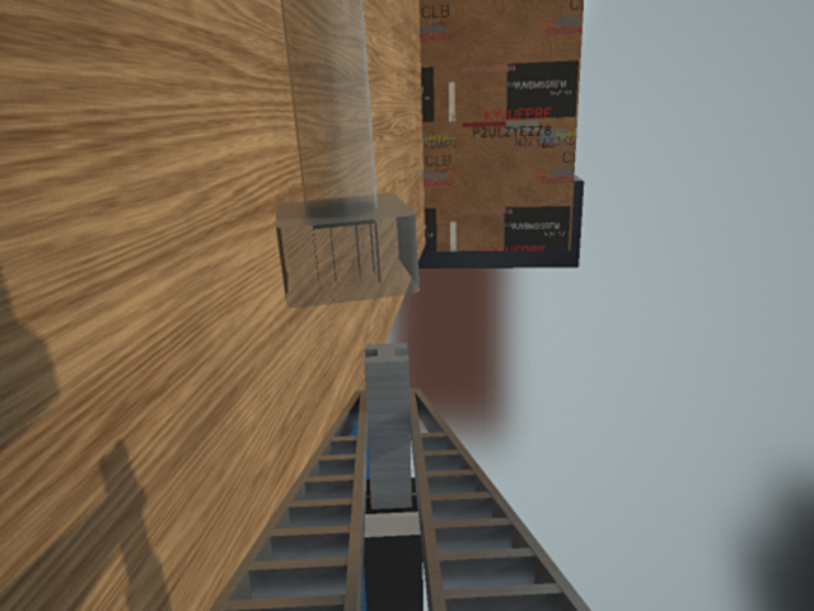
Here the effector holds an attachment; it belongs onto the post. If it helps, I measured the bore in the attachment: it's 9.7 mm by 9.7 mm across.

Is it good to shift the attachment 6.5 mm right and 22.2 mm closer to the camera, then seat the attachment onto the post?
Not yet. That move goes the wrong way. Tilt the attachment's tail end 2.1° right, pivoting on its leading end. Roll it 8.5° clockwise, as seen from its tail end. Move the attachment 6.5 mm right and 22.2 mm farther from the camera. Then slide it straight on.
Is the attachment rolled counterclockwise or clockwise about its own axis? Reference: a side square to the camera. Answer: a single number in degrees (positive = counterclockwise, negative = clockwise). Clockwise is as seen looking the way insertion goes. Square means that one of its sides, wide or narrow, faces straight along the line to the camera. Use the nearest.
4.1
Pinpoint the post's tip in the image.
x=386, y=352
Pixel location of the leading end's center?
x=348, y=281
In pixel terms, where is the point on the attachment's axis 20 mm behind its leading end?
x=336, y=158
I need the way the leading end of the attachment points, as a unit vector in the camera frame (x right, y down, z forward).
[0.05, 0.93, 0.36]
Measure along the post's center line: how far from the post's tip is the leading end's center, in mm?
23.5 mm
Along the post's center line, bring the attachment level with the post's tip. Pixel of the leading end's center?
x=355, y=405
